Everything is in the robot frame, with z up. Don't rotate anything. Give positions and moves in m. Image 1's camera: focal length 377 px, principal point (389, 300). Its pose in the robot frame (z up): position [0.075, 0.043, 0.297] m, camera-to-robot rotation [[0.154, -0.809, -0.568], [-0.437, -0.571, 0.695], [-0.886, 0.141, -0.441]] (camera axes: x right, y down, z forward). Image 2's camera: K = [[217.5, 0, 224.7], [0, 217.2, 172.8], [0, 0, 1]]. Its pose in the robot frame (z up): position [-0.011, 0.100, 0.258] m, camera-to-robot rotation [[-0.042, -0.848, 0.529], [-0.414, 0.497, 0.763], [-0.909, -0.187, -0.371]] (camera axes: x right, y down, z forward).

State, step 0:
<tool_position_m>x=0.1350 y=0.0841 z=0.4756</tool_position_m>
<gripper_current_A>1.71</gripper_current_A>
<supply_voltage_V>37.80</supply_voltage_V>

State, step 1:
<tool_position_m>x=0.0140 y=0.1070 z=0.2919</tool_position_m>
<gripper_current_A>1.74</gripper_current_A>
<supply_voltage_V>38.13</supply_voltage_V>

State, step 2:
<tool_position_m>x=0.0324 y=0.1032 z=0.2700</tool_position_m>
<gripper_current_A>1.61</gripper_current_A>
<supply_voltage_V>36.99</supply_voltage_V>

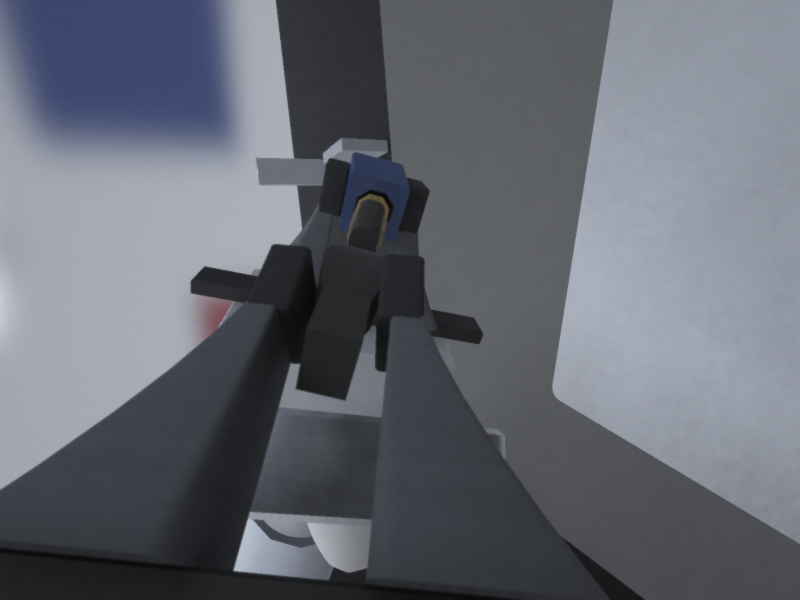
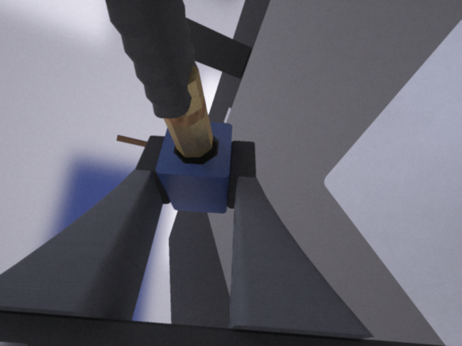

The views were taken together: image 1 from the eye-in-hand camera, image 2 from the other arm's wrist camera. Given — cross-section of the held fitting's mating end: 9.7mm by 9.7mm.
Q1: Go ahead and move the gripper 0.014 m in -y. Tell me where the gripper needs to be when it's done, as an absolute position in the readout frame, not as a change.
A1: x=0.0324 y=0.0892 z=0.2700
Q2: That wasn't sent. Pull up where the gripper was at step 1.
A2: x=0.0140 y=0.1070 z=0.2919
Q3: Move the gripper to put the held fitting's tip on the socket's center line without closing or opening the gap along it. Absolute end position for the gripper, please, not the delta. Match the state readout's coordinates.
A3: x=0.0322 y=0.1031 z=0.2697
